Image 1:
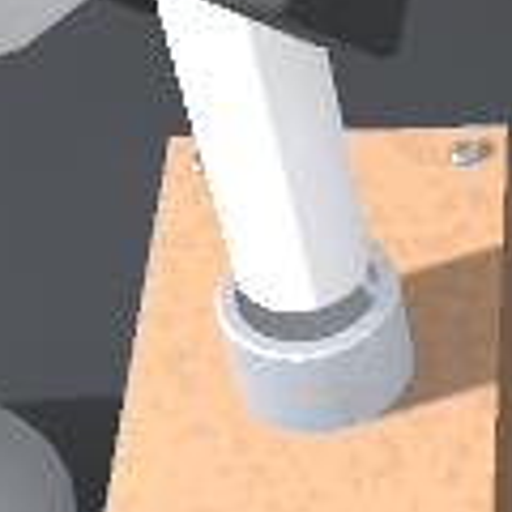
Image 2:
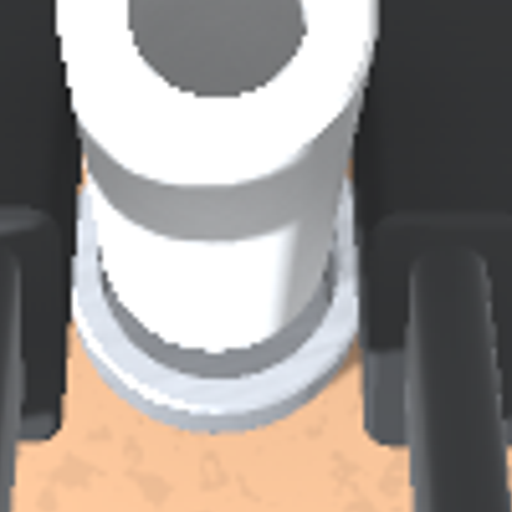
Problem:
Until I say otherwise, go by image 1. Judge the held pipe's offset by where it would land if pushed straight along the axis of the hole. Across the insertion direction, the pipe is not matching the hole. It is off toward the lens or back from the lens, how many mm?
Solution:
Back from the lens, 1.0 mm.
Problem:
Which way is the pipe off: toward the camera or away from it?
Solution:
Away from the camera, 1.0 mm.
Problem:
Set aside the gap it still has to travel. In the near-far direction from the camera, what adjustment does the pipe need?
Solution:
Move it nearer the camera.
